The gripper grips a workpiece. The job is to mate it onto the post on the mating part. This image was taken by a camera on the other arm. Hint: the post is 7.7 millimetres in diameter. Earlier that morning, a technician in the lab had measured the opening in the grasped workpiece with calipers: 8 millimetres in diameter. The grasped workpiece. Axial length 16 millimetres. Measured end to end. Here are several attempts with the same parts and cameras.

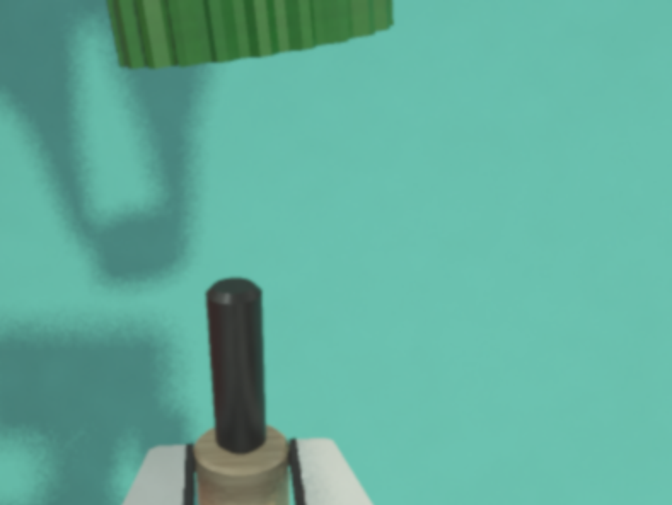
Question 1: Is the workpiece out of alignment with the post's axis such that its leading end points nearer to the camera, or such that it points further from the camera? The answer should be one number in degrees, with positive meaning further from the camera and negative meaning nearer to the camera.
-2
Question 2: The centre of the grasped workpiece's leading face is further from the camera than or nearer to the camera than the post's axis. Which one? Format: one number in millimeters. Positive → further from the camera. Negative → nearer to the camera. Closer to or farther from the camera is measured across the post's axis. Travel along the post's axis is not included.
7.7
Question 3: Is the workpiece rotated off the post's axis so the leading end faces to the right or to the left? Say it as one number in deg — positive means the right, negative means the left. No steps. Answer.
6
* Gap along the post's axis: 28.3 mm

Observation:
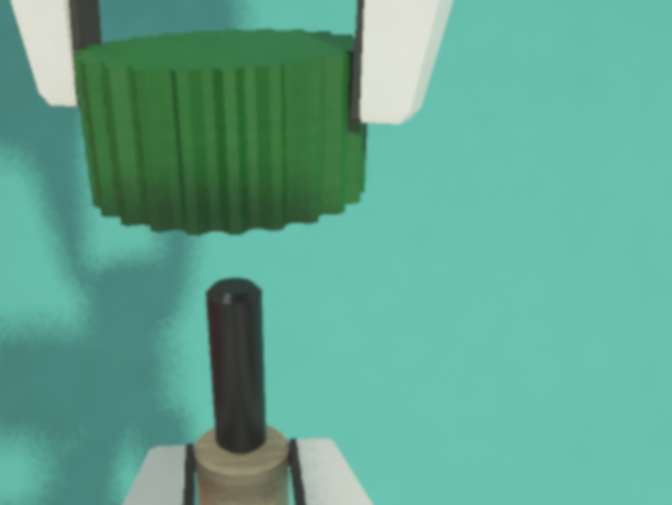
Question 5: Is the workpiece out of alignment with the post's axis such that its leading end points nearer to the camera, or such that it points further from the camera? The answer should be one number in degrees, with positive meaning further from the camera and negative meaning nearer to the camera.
0
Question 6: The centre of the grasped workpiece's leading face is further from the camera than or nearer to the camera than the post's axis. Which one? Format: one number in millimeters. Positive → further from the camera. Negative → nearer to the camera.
0.0
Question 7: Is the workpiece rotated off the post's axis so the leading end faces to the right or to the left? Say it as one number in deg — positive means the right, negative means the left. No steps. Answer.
0
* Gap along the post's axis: 12.6 mm

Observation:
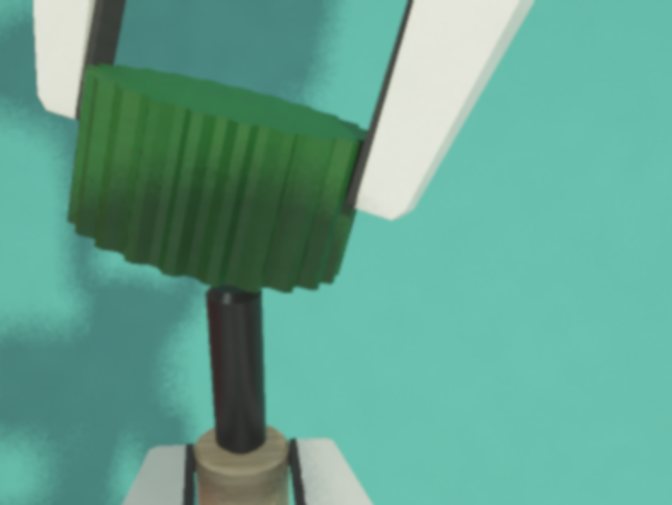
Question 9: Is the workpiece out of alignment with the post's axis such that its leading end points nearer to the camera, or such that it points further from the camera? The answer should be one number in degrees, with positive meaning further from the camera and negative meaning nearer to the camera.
-3
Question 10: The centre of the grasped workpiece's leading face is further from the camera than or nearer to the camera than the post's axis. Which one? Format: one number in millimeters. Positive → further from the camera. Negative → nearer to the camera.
-4.3
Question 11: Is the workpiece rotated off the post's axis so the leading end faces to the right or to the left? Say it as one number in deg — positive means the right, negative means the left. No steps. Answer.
-15
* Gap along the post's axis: 7.9 mm

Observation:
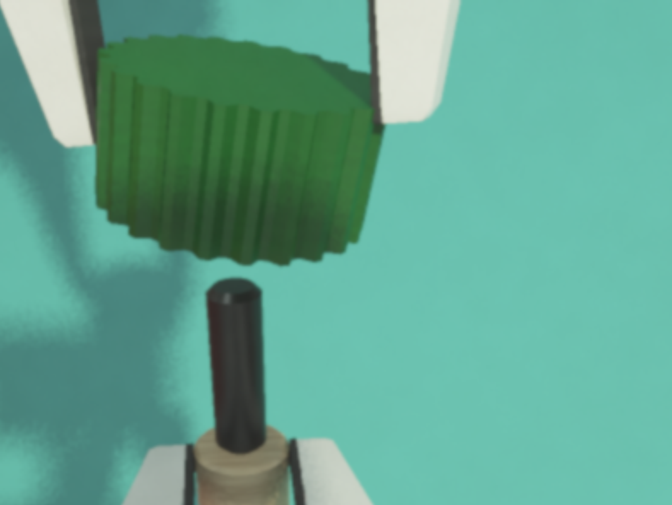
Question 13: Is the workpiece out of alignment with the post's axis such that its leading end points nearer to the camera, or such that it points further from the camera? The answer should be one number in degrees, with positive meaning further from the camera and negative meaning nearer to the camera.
4
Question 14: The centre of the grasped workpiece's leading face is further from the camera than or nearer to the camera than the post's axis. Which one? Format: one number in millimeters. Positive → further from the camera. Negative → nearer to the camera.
0.0
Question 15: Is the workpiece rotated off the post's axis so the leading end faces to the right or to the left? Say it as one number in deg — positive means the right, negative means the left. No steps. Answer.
-10
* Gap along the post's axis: 10.5 mm

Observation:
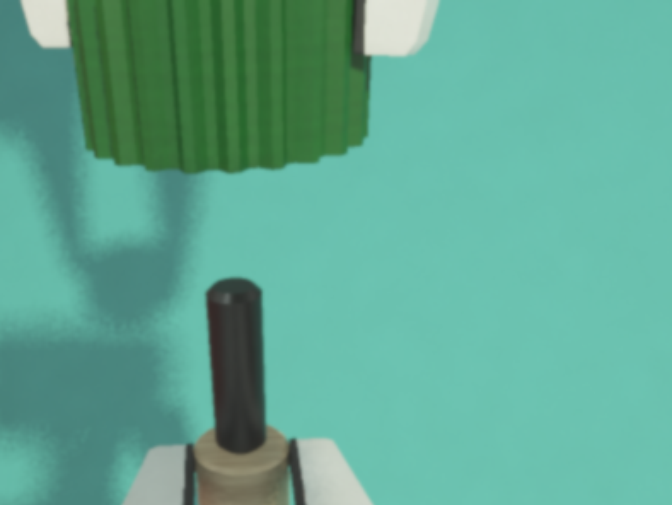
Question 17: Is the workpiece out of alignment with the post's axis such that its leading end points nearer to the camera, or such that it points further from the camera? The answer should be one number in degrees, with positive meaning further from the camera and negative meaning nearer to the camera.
0
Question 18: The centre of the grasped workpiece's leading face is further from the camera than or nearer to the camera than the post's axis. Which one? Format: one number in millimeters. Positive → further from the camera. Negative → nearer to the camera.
0.0
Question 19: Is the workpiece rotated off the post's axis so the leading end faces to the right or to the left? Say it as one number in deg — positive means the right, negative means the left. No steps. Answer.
0
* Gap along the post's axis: 19.2 mm
